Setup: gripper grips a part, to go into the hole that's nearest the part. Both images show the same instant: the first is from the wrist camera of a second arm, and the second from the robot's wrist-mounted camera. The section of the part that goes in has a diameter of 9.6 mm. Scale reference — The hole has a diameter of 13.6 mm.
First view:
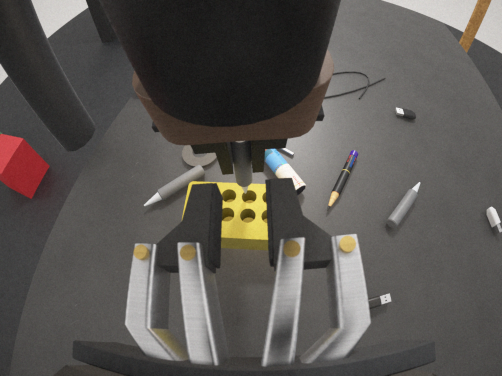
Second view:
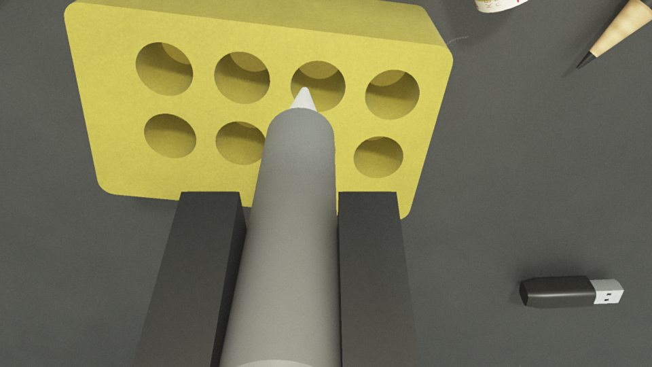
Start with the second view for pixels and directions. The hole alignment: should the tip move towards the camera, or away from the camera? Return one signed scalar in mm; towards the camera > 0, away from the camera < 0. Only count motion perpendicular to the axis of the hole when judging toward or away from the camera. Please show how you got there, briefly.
The second view: tip at (304, 90), hole at (318, 87)
The first view: tip at (245, 192), hole at (249, 196)
Let g be the gap along the axis, d the offset away from the second view's camera, and s the offset to the right in the second view
s ≈ -3.2 mm
In the second view it looks 1.0 mm out along the axis: 0.41 g + 0.91 d + 0.03 s = 1.0
In the first view it looks 3.8 mm out along the axis: 0.46 g - 0.88 d - 0.08 s = 3.8
Solving: g = 5.4 mm, d = -1.2 mm
Answer: -1.2
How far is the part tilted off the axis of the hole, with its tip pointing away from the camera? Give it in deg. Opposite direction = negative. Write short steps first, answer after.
If it were straight, the part would be seen about 25° from end-on
It's seen about 25° from end-on
Its back end leans 25 - 25 = 0°
Answer: 0
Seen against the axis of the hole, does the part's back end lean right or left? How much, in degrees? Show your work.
Tip at (304, 90)
50 mm back along its center line: (292, 234)
If it were straight, that would be at (292, 234)
The difference has a component of 0.0 px right
At about 6.73 px/mm, that's 0.0 / 6.73 = 0.0 mm
Its back end leans asin(0.0 / 50) = 0° that way
Answer: 0°
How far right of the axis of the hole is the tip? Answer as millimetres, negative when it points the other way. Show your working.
Tip at (304, 90), hole at (318, 87)
Gap along the axis ≈ 5.4 mm
Pushed straight in, it lands at (305, 81)
Its miss has a component of 12.9 px left
Scale that way ≈ 4.08 px/mm
Offset = 12.9 / 4.08 = 3.2 mm
Answer: -3.2
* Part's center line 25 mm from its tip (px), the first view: (244, 177)
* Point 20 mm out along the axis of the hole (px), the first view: (248, 185)
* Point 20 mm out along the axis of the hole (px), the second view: (316, 127)
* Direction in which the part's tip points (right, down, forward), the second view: [0.00, -0.59, 0.81]
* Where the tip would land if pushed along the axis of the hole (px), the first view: (245, 195)
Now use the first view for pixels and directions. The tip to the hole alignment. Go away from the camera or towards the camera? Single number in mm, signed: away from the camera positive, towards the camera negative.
-1.6
